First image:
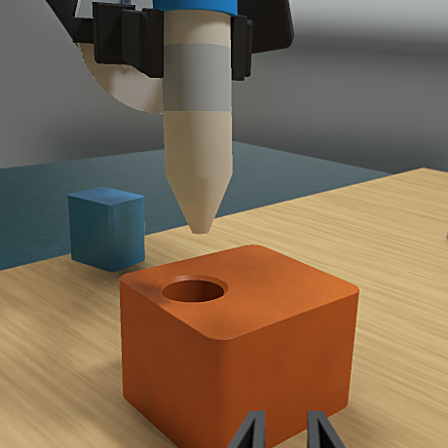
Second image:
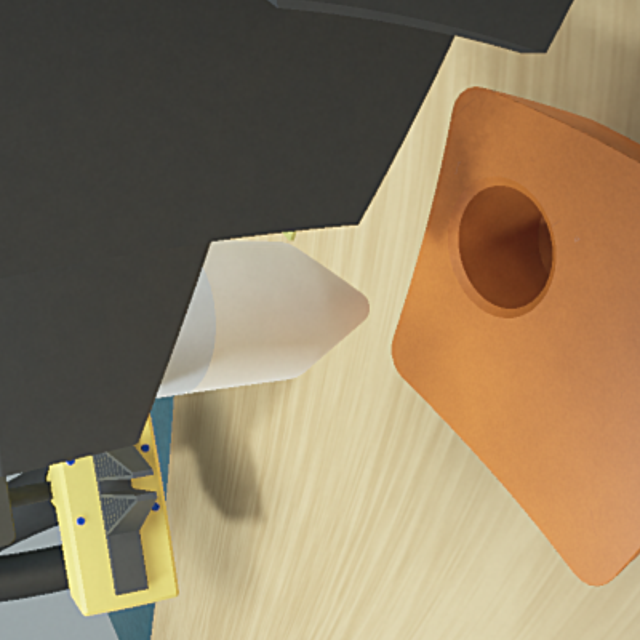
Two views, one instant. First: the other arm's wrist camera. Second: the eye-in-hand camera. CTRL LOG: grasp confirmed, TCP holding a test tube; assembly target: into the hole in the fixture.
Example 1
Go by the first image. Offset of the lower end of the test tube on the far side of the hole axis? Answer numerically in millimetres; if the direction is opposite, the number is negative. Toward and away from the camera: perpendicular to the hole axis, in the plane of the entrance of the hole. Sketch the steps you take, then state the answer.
The first image: tip at x=200, y=232, hole at x=193, y=287
The second image: tip at x=358, y=307, hole at x=498, y=247
Let g be the gap along the axis, d the offset away from the first image's camera, and s the offset to the right in the first image
s ≈ 2.8 mm
In the first image it looks 23.2 mm out along the axis: 0.92 g + 0.4 d = 23.2
In the second image it looks 33.6 mm out along the axis: 0.56 g - 0.76 d - 0.34 s = 33.6
Solving: g = 34.1 mm, d = -20.4 mm
So: -20.4
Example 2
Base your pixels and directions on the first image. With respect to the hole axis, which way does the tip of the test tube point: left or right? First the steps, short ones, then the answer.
Tip at x=200, y=232
50 mm back along its center line: x=197, y=111
If it were straight, that would be at x=201, y=112
The difference has a component of 4.2 px left
At about 2.52 px/mm, that's 4.2 / 2.52 = 1.7 mm
Its rear end leans asin(1.7 / 50) = 2° that way, so its tip points right
So: Right
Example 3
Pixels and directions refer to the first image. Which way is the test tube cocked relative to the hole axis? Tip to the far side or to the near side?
Near side
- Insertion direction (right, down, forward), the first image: [-0.06, 0.95, 0.31]
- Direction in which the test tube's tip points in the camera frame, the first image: [0.00, 0.98, 0.17]
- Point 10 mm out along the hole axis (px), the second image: x=475, y=248
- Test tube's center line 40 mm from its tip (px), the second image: x=216, y=314
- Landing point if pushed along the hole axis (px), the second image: x=450, y=293
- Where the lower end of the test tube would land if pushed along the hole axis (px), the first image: x=199, y=306
